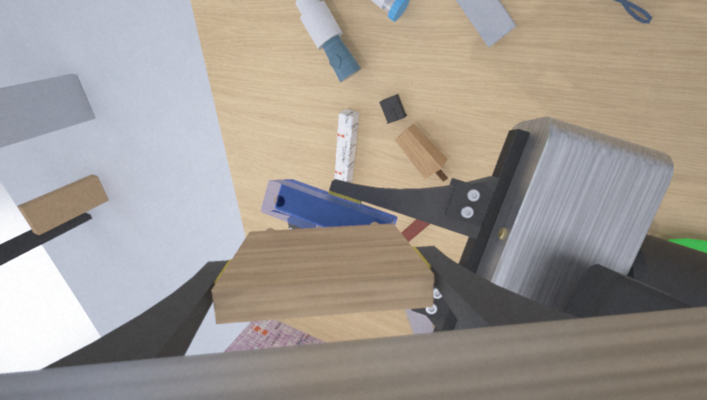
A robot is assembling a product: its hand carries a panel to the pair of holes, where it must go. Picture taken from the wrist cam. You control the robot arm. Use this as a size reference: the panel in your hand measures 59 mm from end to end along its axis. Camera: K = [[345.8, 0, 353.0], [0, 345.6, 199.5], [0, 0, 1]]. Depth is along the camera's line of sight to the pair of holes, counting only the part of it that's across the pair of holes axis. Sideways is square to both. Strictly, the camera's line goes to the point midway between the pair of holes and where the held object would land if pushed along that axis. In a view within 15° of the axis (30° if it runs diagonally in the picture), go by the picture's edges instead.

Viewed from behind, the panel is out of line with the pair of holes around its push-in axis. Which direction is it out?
Counterclockwise
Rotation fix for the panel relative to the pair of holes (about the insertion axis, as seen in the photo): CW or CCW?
CW
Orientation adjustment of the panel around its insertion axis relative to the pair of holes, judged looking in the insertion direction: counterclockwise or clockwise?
clockwise
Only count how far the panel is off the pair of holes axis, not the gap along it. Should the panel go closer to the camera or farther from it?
Farther
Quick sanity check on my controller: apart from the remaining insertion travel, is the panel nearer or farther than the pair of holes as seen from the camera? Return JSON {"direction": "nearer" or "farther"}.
{"direction": "nearer"}
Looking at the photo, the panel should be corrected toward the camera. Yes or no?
No
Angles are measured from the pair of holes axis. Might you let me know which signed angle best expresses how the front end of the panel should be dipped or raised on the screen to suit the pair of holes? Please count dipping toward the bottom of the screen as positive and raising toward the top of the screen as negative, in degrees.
+14.8°
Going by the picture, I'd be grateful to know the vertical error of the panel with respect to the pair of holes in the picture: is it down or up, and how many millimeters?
Down, 4.9 mm
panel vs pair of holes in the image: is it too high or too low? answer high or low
low
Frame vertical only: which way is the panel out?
Toward the bottom
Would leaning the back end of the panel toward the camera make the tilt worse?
Yes
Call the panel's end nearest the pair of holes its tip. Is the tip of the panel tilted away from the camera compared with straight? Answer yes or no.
yes
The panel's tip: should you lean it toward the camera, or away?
toward
